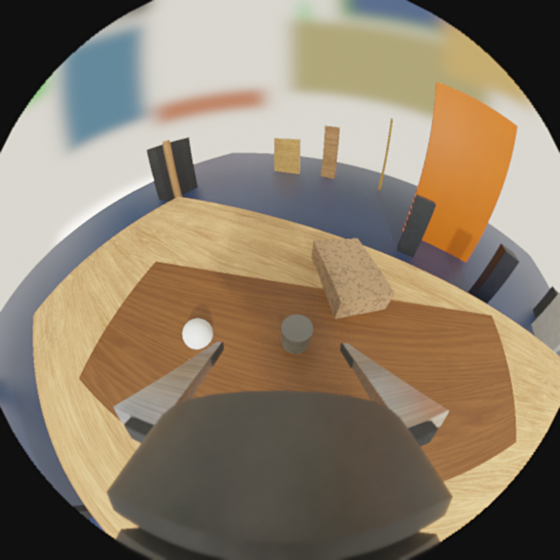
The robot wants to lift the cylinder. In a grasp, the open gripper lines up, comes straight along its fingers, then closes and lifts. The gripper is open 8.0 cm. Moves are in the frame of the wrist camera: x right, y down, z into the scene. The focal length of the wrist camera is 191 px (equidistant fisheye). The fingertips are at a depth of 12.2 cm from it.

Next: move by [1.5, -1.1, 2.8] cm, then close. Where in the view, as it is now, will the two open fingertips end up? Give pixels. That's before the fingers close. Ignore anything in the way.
[250, 322] and [348, 321]

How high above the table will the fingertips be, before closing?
2.6 cm

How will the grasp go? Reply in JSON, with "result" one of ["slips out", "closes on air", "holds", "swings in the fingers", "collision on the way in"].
{"result": "slips out"}
